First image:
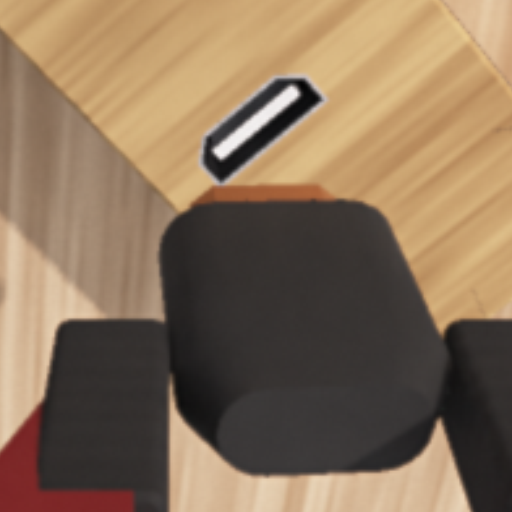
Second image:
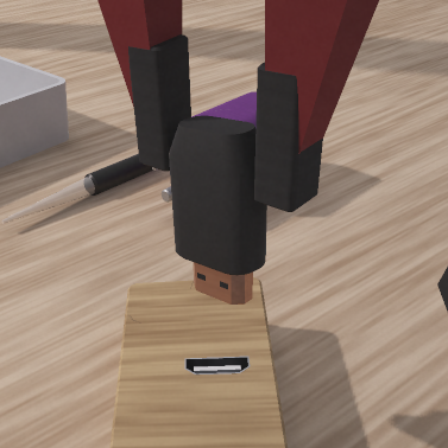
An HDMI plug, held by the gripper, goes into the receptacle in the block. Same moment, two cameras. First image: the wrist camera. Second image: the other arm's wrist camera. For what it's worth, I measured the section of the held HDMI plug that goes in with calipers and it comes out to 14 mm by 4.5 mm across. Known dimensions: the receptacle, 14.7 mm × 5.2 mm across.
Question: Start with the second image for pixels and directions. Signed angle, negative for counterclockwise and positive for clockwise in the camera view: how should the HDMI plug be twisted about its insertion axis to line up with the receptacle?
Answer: -42°
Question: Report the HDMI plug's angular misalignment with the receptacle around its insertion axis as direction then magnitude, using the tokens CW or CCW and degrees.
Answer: CW 42
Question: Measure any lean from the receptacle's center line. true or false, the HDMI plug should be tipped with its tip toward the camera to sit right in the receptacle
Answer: false
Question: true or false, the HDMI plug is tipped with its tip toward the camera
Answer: true
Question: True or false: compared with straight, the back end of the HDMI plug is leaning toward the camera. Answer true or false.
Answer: false
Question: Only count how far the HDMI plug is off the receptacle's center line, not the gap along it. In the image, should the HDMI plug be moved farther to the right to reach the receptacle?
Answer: No
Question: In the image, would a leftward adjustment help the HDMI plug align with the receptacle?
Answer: Yes
